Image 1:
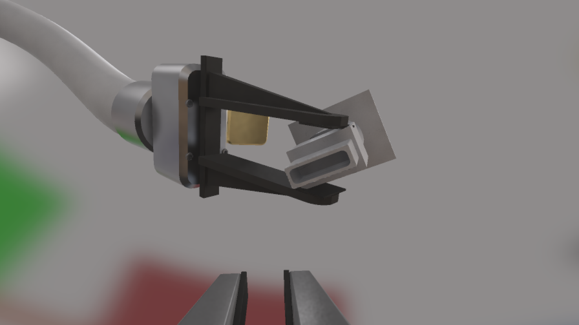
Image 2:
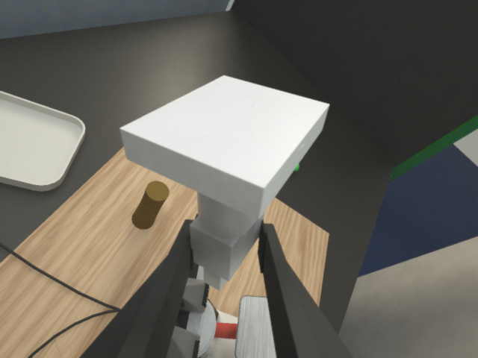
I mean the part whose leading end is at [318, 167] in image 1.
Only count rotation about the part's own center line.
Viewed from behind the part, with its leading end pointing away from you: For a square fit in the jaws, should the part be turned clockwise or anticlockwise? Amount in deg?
Anticlockwise, 29°
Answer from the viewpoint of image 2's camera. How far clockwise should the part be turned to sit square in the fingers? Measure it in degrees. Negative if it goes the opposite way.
-29
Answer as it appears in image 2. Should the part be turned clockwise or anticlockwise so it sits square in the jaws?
Anticlockwise
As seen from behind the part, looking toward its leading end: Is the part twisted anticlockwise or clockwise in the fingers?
Clockwise
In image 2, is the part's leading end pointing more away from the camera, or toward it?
Away
